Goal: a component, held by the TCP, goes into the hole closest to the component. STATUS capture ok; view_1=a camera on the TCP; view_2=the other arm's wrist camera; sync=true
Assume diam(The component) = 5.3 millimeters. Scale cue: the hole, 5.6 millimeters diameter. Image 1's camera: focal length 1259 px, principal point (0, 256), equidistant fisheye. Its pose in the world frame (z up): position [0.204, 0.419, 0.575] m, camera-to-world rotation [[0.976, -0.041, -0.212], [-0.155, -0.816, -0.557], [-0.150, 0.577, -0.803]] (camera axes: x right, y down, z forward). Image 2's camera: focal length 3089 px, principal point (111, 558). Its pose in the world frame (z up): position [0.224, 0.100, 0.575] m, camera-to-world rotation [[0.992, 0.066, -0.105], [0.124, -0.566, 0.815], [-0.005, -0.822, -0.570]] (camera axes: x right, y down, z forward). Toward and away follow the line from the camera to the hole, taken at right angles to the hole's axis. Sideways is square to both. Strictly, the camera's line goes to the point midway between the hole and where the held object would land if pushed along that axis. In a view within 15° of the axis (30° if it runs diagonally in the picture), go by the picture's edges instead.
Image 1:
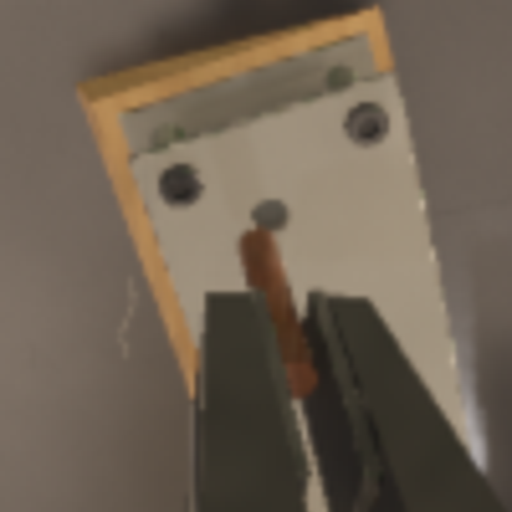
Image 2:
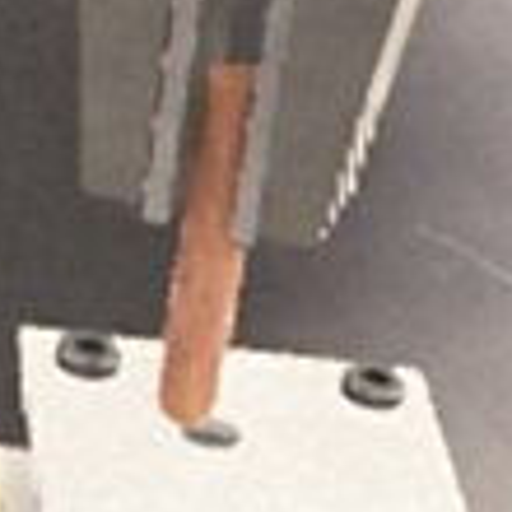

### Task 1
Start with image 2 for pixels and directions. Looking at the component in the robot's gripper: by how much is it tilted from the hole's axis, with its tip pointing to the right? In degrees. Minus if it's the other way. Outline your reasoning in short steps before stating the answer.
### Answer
Tip at (182, 420)
30 mm back along its center line: (236, 101)
If it were straight, that would be at (252, 105)
The difference has a component of 16.1 px to the left
At about 12.49 px/mm, that's 16.1 / 12.49 = 1.3 mm
Its tail end leans asin(1.3 / 30) = 2° that way, so its tip points to the right
So: 2
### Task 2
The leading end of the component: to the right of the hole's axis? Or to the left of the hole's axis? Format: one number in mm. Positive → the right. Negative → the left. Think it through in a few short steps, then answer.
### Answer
Tip at (182, 420), hole at (210, 432)
Gap along the axis ≈ 1.5 mm
Pushed straight in, it lands at (179, 436)
Its miss has a component of 29.0 px to the left
Scale that way ≈ 11.64 px/mm
Offset = 29.0 / 11.64 = 2.5 mm
So: -2.5
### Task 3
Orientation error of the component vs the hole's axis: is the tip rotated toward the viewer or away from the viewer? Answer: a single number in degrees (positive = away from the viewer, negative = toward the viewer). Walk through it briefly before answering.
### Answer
Tip at (182, 420)
30 mm back along its center line: (236, 101)
If it were straight, that would be at (252, 105)
The difference has a component of 1.2 px away from the viewer
At about 5.26 px/mm, that's 1.2 / 5.26 = 0.2 mm
Its tail end leans asin(0.2 / 30) = 0° that way
So: 0
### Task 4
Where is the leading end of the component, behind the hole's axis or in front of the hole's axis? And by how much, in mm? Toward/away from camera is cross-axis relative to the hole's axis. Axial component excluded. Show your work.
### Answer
Image 2: tip at (182, 420), hole at (210, 432)
Image 1: tip at (254, 236), hole at (270, 217)
Let g be the gap along the axis, d the offset away from image 2's camera, and s the offset to the right in image 2
s ≈ -2.5 mm
In image 2 it looks 0.4 mm out along the axis: 0.86 g + 0.51 d = 0.4
In image 1 it looks 1.6 mm out along the axis: 0.54 g - 0.8 d + 0.24 s = 1.6
Solving: g = 1.5 mm, d = -1.7 mm
So: in front, 1.7 mm
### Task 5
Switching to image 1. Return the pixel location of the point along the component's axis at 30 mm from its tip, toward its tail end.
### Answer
(291, 371)
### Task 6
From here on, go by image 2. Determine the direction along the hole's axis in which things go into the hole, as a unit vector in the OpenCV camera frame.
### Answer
[-0.17, 0.82, 0.55]
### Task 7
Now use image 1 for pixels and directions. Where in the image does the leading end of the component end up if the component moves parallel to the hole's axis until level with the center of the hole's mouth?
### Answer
(252, 230)
